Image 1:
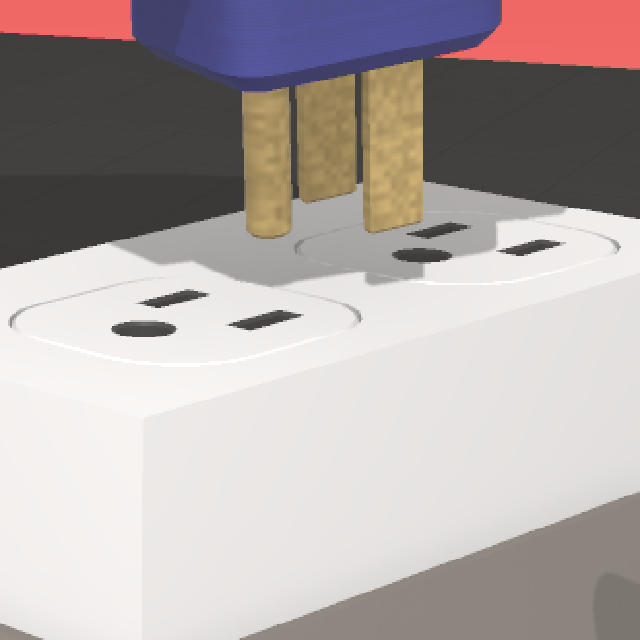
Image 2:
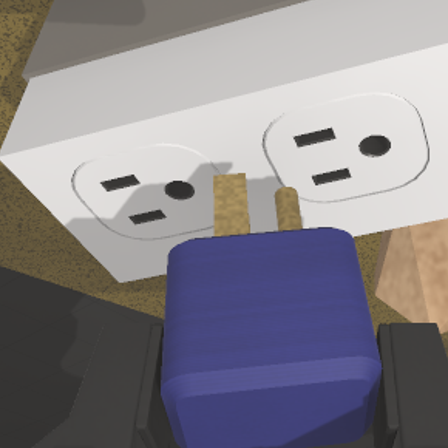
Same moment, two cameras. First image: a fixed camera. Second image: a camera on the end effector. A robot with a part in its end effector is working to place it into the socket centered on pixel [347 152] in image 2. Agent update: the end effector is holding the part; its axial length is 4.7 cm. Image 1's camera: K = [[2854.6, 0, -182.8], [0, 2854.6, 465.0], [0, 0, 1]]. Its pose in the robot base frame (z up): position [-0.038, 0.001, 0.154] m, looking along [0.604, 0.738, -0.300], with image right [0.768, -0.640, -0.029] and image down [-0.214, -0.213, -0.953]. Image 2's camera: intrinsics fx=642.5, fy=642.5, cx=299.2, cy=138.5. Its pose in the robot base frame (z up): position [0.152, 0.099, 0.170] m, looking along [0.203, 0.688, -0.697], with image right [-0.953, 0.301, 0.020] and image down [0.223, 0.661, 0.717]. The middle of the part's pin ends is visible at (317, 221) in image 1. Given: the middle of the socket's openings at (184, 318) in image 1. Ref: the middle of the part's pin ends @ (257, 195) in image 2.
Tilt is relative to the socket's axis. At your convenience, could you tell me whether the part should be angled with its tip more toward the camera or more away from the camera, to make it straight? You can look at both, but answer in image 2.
Toward
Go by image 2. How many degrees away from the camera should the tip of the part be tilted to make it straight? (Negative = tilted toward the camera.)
-4°
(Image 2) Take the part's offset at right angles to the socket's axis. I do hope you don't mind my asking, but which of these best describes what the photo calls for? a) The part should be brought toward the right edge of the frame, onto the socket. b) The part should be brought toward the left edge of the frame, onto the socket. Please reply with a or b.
a
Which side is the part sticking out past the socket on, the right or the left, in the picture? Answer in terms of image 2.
left
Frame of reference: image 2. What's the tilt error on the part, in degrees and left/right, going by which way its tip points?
5° left
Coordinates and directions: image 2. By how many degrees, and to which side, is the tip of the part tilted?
5° to the left
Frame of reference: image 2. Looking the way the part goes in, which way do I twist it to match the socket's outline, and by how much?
Counterclockwise, 18°
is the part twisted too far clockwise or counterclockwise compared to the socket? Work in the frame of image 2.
clockwise
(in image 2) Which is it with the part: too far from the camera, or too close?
Too far from the camera, 4.5 mm.
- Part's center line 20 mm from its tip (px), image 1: (314, 36)
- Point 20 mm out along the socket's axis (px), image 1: (186, 124)
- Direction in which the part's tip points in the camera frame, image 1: [0.09, 0.92, 0.39]
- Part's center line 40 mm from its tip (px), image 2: (272, 379)
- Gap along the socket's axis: 7.0 mm
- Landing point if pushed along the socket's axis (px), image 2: (258, 169)
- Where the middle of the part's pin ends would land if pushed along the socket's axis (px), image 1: (316, 286)
